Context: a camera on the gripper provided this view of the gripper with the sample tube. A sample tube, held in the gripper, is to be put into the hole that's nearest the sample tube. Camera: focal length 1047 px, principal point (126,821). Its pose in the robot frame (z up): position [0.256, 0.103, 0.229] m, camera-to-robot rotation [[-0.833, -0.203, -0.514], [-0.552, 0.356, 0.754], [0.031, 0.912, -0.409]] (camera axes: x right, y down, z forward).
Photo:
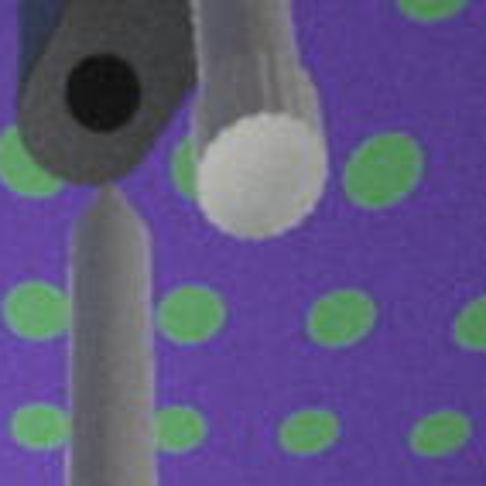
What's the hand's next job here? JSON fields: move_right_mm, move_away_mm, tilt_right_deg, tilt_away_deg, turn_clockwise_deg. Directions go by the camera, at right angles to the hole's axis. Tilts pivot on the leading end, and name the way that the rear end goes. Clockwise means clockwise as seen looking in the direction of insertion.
{"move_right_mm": -0.4, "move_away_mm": -1.2, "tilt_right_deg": 1, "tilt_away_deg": -2, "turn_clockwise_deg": 0}
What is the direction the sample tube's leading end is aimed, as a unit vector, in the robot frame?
[0.01, -0.04, -1.00]
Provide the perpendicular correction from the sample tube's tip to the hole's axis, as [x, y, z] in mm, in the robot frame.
[1.0, -0.7, 0.0]
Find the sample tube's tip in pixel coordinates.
(109,192)
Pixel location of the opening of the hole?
(102,94)
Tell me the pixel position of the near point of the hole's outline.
(101,52)
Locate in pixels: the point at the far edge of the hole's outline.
(104,133)
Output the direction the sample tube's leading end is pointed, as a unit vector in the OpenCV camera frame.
[-0.01, -0.93, 0.37]
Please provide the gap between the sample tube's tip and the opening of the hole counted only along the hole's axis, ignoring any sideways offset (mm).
21.6
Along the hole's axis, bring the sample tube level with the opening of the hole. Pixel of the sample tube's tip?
(105,101)
